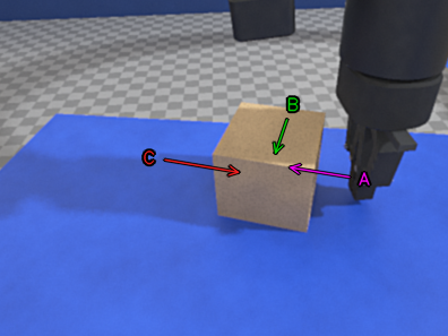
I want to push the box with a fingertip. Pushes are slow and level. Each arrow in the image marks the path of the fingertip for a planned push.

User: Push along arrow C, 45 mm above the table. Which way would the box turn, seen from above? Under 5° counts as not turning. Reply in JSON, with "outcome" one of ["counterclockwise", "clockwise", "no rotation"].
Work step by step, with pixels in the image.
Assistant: The push goes from (164, 159) to (238, 172).
In the image, it goes mostly right.
The center of mass is at (272, 163). Projected to the push's height, it's at (272, 151).
The push's line passes below the center of mass.
Pushing right, below the center of mass, turns it counterclockwise.
Answer: {"outcome": "counterclockwise"}
